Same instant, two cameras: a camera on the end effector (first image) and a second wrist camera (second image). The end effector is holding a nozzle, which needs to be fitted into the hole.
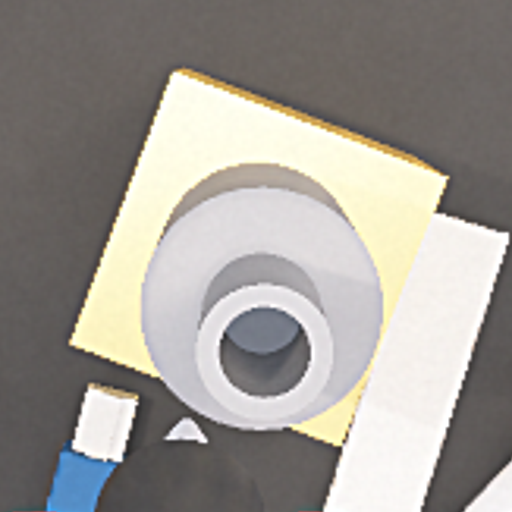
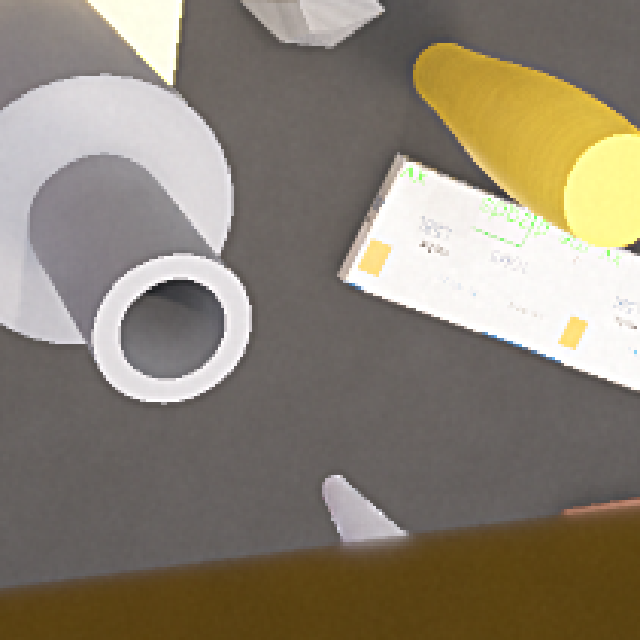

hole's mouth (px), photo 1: [264, 352]
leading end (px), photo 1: [186, 429]
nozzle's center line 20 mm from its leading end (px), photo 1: [183, 473]
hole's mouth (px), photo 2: [173, 329]
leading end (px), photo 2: [333, 487]
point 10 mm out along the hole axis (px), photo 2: [196, 363]
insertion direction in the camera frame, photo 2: [-0.46, -0.31, 0.84]
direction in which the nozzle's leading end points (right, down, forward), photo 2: [-0.46, -0.32, 0.83]
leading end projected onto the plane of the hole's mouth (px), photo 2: [165, 258]
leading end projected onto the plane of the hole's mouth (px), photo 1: [199, 342]

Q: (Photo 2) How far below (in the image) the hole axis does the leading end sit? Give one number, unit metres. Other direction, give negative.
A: -0.0091

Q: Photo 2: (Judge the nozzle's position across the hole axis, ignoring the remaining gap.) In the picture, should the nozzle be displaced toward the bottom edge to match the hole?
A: Yes

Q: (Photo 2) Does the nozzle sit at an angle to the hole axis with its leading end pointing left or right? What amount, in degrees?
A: 0 deg

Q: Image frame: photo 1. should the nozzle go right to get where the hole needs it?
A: yes
